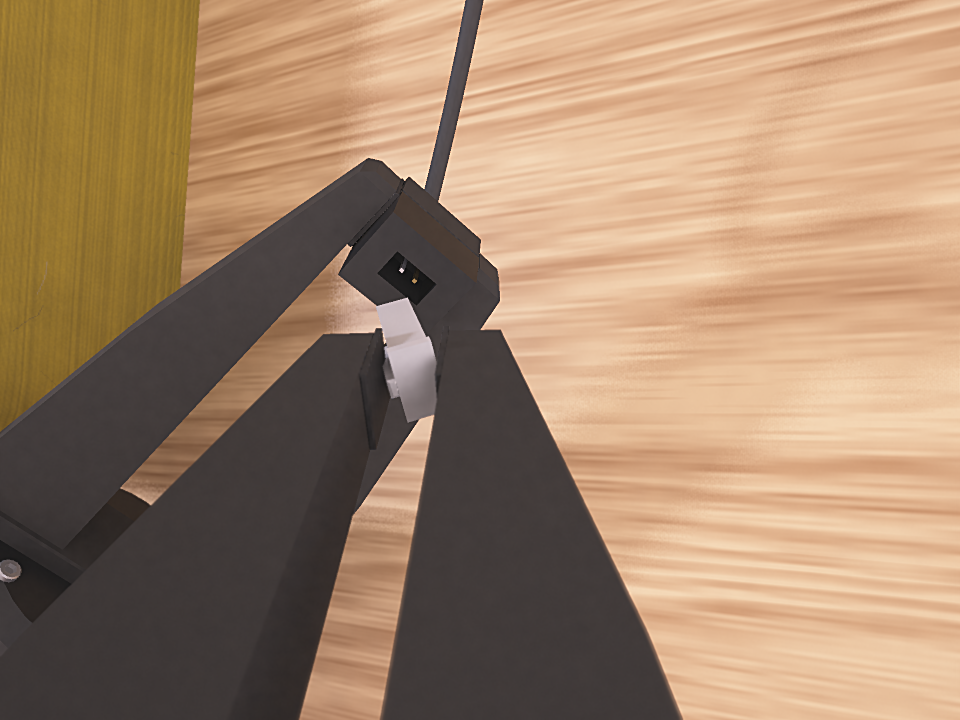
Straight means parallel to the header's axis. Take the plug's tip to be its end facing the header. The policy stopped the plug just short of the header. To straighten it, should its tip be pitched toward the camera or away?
Its tip should be pitched toward the camera.
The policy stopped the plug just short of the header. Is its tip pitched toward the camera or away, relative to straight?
Its tip is pitched away from the camera.
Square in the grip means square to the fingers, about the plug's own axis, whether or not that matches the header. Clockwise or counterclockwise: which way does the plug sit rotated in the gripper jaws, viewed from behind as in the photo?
Counterclockwise
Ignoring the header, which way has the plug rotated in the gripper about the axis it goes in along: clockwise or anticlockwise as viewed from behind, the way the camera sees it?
anticlockwise
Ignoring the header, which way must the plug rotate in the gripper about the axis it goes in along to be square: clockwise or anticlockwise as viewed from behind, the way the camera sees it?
clockwise
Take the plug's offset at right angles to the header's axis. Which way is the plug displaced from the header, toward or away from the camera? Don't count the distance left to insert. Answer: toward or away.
away
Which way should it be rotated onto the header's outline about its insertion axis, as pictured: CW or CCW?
CCW
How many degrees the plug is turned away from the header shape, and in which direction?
35.4° clockwise
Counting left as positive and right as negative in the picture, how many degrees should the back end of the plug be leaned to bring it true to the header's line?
9.5°
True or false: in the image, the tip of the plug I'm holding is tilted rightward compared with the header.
False
